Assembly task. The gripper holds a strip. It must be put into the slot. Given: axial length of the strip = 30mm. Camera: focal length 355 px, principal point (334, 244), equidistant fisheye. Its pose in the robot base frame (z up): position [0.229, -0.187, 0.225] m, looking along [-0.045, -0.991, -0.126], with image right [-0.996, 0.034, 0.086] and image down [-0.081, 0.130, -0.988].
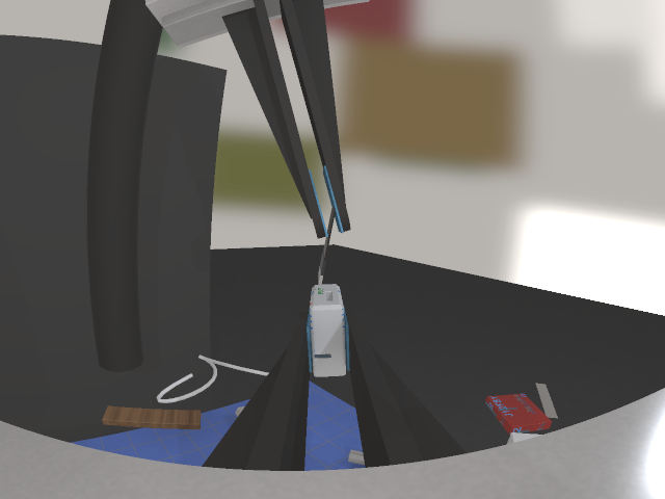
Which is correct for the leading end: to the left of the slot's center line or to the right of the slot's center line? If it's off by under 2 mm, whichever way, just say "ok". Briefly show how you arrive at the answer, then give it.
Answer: Leading end at (319, 278), slot at (328, 295)
Gap along the axis ≈ 5.4 mm
Pushed straight in, it lands at (320, 291)
Its miss has a component of 8.1 px to the left
Scale that way ≈ 2.51 px/mm
Offset = 8.1 / 2.51 = 3.2 mm
So: Left

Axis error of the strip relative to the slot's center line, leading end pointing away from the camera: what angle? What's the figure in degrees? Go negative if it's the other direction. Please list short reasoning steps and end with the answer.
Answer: If it were straight, the strip would be seen about 78° from end-on
It's seen about 68° from end-on
Its rear end leans 78 - 68 = 10° nearer to the camera, so its leading end points further from the camera
So: 10

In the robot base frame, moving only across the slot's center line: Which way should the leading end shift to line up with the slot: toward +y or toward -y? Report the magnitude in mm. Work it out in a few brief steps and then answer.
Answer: Move to the right ≈ 3.2 mm, along [-0.99, -0.01, 0.12]
Move further from the camera ≈ -7.4 mm, along [0.00, -1.00, -0.01]
y: 3.2 × -0.01 + -7.4 × -1.0 = 7.4 mm
So: 7.4 mm +y

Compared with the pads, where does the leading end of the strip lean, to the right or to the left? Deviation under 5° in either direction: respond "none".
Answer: Left

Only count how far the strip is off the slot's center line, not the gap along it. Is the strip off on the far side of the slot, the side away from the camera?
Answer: Yes

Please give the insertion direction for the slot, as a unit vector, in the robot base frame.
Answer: [-0.12, 0.01, -0.99]

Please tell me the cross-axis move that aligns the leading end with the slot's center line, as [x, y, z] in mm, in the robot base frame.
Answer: [-3.2, 7.3, 0.5]

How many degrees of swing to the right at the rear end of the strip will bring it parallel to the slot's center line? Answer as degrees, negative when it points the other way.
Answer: -13

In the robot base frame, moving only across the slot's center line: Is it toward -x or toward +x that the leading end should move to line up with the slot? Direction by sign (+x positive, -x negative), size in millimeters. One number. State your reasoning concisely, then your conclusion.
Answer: Move to the right ≈ 3.2 mm, along [-0.99, -0.01, 0.12]
Move further from the camera ≈ -7.4 mm, along [0.00, -1.00, -0.01]
x: 3.2 × -0.99 + -7.4 × 0.0 = -3.2 mm
So: -3.2

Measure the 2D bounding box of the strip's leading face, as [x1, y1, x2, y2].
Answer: [318, 272, 321, 285]

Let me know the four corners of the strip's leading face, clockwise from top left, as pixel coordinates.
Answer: (318, 272), (321, 273), (321, 285), (318, 284)

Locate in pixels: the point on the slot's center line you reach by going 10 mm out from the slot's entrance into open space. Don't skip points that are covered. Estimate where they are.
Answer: (327, 270)

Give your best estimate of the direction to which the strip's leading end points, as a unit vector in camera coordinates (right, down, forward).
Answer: [-0.19, 0.94, 0.28]

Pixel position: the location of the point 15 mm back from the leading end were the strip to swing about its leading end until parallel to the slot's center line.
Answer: (318, 241)
